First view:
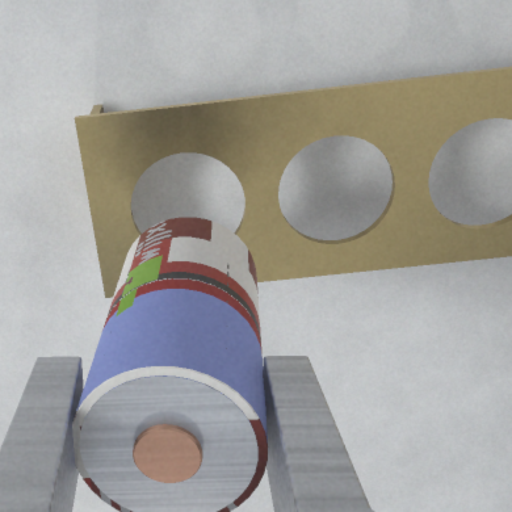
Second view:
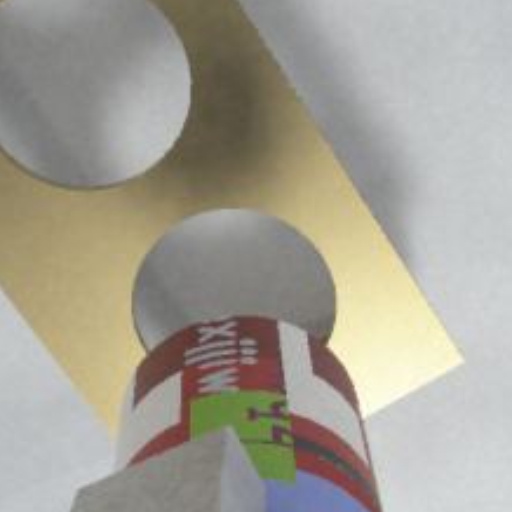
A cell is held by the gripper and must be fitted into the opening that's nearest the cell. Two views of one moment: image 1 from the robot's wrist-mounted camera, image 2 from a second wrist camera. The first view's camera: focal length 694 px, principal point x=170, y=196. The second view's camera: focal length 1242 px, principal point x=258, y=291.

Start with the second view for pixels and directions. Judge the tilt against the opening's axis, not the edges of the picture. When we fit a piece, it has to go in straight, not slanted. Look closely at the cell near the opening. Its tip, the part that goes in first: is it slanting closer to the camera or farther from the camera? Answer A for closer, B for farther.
A
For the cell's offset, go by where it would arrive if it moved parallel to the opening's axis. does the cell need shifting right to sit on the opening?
no
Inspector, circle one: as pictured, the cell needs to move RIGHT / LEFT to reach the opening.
Left
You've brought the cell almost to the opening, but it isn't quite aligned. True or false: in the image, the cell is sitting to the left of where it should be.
False
